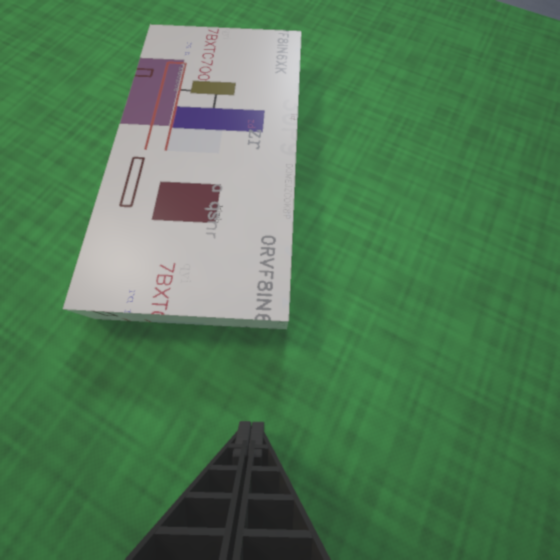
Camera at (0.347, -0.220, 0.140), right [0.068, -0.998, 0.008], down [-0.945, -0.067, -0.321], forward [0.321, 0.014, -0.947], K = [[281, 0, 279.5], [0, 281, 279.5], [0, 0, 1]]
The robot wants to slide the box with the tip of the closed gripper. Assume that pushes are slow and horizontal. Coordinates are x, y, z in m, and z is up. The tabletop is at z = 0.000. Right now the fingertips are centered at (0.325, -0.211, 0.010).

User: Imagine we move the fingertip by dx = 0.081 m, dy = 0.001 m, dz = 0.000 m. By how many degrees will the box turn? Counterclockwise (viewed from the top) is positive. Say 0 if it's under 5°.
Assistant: 7
